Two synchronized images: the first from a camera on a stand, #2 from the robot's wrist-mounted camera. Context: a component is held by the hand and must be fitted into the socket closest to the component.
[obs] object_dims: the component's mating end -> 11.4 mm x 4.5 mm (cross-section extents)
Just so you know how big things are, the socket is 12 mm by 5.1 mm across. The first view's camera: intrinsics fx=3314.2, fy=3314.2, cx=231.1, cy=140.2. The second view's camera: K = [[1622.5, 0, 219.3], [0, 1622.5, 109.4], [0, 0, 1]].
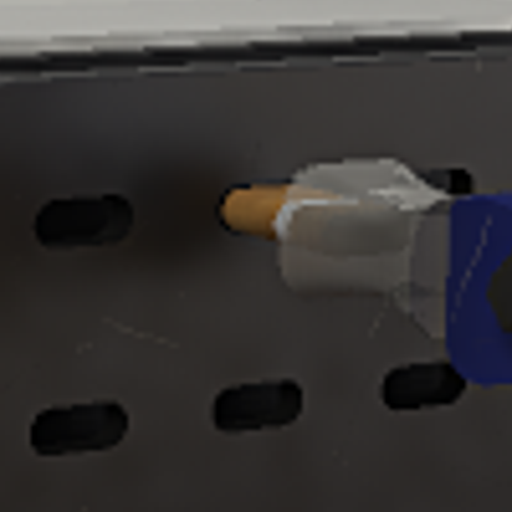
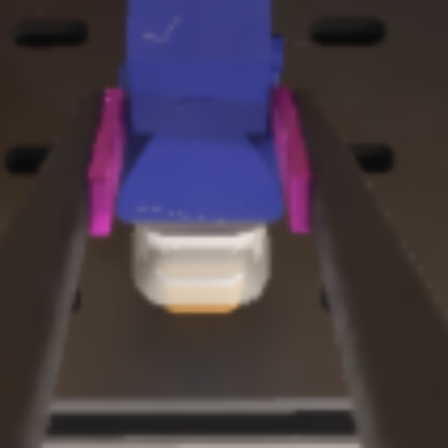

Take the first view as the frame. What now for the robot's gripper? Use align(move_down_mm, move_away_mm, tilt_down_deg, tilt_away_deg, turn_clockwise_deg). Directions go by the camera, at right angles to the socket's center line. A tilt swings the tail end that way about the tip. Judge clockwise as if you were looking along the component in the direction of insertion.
align(0.0, 0.0, 0, 0, 0)
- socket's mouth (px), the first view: [264, 206]
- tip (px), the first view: [265, 206]
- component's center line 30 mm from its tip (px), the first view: [441, 253]
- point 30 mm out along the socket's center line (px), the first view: [440, 252]
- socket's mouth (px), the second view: [200, 298]
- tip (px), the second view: [200, 297]
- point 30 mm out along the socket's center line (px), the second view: [200, 206]
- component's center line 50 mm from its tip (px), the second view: [199, 129]
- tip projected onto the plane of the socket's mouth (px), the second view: [200, 298]
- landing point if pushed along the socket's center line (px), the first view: [264, 206]
